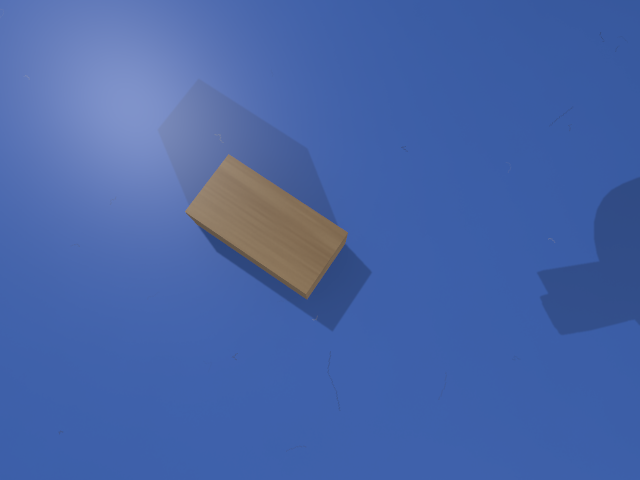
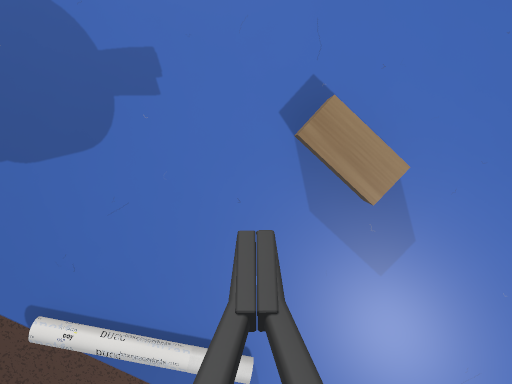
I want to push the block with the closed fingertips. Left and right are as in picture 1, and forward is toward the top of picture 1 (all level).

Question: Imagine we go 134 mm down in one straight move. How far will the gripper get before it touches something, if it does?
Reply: About 115 mm
